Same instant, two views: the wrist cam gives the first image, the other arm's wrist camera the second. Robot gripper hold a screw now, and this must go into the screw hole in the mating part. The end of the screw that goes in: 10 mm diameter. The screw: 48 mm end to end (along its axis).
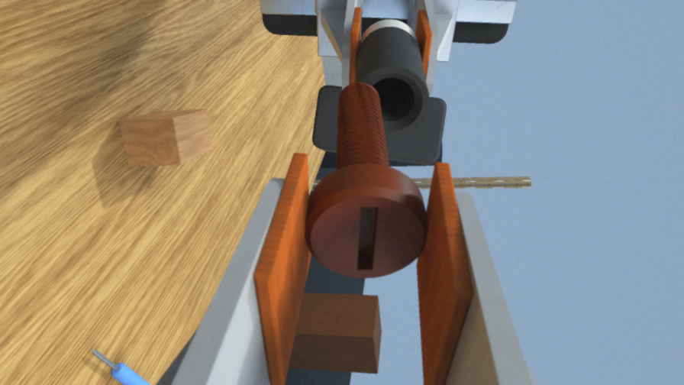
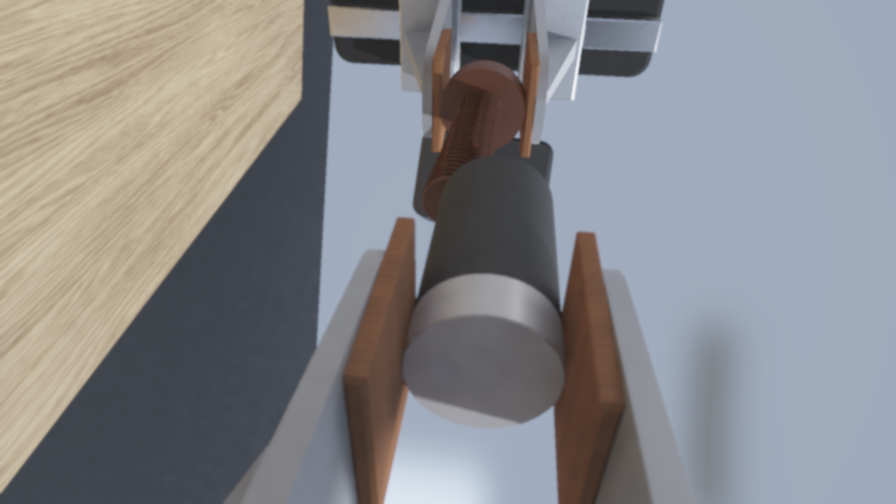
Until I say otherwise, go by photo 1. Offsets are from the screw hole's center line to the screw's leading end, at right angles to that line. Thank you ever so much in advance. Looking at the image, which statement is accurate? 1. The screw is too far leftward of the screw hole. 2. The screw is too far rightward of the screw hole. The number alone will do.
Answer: 1
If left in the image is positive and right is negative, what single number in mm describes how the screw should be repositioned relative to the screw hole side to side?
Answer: -7.6 mm
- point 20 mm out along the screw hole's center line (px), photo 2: [501, 152]
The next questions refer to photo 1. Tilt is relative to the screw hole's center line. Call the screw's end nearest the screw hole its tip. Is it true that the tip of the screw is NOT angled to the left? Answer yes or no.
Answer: no
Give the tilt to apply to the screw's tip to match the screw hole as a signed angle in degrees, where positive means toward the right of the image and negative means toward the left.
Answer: +4°
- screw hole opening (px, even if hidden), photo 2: [496, 206]
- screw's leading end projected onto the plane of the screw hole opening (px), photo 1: [358, 99]
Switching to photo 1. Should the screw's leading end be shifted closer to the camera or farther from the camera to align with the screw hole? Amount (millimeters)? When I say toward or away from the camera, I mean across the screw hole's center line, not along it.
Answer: farther, 0.9 mm
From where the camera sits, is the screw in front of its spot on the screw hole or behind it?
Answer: in front
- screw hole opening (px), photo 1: [390, 103]
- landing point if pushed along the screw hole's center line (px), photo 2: [449, 205]
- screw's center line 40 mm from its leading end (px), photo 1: [365, 208]
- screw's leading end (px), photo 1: [358, 100]
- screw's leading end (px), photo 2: [449, 204]
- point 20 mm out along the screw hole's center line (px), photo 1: [392, 147]
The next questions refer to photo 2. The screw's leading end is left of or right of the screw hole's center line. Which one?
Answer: left
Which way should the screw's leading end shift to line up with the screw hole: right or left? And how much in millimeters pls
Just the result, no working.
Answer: right, 7.6 mm
